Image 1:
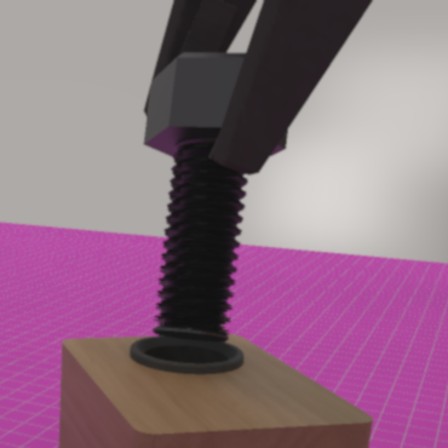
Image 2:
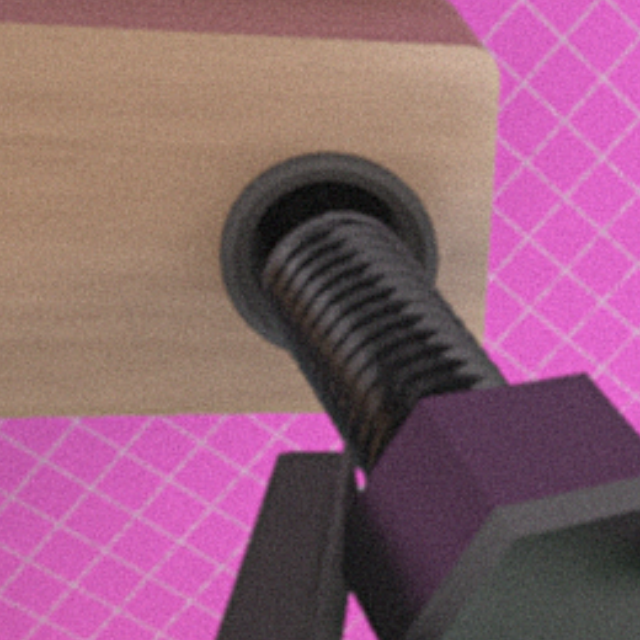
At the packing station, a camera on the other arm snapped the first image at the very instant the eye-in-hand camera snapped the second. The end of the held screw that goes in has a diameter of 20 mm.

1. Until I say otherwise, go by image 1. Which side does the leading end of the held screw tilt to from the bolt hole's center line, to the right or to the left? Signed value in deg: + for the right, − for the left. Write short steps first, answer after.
Leading end at (189, 337)
50 mm back along its center line: (213, 143)
If it were straight, that would be at (205, 133)
The difference has a component of 9.0 px to the right
At about 4.14 px/mm, that's 9.0 / 4.14 = 2.2 mm
Its rear end leans asin(2.2 / 50) = 3° that way, so its leading end points to the left
Answer: -3
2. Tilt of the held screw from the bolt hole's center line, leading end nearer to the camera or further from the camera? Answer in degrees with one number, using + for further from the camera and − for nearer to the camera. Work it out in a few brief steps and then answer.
If it were straight, the held screw would be seen about 75° from end-on
It's seen about 94° from end-on
Its rear end leans 94 - 75 = 19° further from the camera, so its leading end points nearer to the camera
Answer: -19
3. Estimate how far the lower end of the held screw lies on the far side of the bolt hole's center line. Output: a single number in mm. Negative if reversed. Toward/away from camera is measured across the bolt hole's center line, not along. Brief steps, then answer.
Image 1: leading end at (189, 337), bolt hole at (186, 349)
Image 2: leading end at (332, 276), bolt hole at (331, 263)
Let g be the gap along the axis, d the offset away from image 1's camera, and s the offset to the right in image 1
s ≈ 0.6 mm
In image 1 it looks 3.0 mm out along the axis: 0.96 g + 0.27 d = 3.0
In image 2 it looks -0.1 mm across the axis (right is positive): 0.87 d - 0.5 s = -0.1
Solving: g = 3.1 mm, d = 0.2 mm
Answer: 0.2
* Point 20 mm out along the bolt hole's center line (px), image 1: (192, 271)
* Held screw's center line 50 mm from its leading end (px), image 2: (493, 512)
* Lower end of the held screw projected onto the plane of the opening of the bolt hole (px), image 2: (331, 267)
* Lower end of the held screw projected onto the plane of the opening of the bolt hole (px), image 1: (189, 349)
